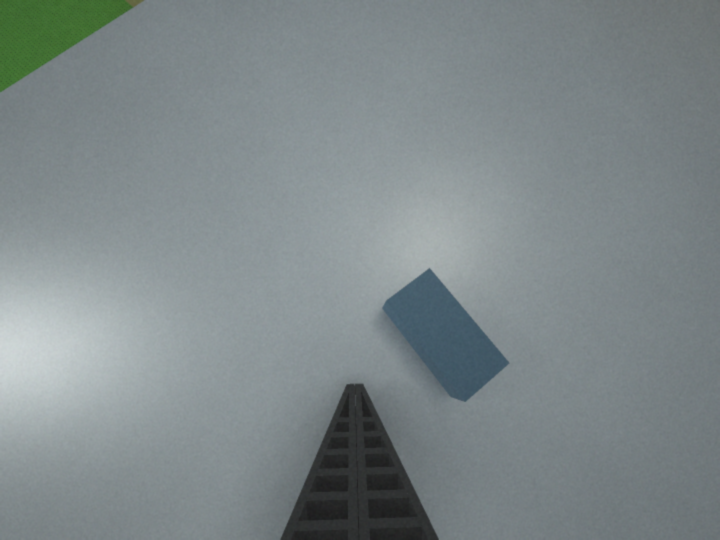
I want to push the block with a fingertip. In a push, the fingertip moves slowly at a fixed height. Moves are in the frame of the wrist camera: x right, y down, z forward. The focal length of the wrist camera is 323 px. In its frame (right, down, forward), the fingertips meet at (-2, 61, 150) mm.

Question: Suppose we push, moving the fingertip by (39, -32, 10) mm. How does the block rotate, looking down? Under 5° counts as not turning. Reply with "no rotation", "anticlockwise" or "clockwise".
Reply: clockwise

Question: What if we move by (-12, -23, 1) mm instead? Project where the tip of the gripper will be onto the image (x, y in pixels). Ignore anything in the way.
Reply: (329, 349)

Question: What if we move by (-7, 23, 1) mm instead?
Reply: (340, 448)

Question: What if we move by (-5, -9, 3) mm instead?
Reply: (345, 379)
